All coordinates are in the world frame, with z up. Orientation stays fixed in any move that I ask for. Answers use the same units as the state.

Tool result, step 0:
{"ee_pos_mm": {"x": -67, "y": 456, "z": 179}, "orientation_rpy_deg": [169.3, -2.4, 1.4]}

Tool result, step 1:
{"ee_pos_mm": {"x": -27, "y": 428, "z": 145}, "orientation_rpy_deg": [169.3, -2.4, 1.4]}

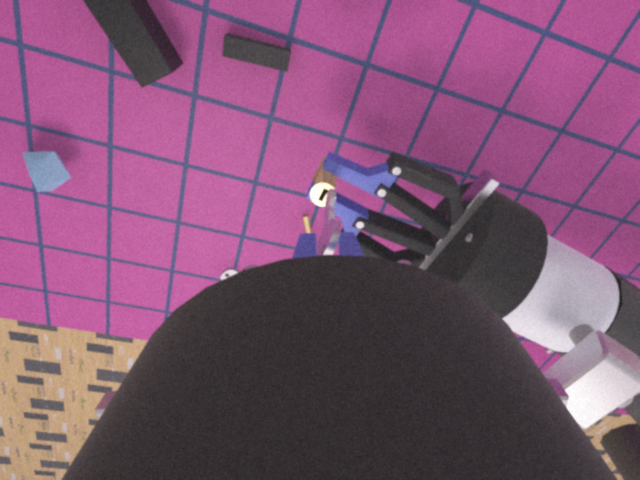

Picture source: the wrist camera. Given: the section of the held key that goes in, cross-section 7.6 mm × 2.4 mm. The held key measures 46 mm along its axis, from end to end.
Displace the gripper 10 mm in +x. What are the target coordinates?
{"x": -17, "y": 428, "z": 145}
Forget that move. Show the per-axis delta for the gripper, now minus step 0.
{"x": 40, "y": -28, "z": -34}
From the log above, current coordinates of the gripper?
{"x": -27, "y": 428, "z": 145}
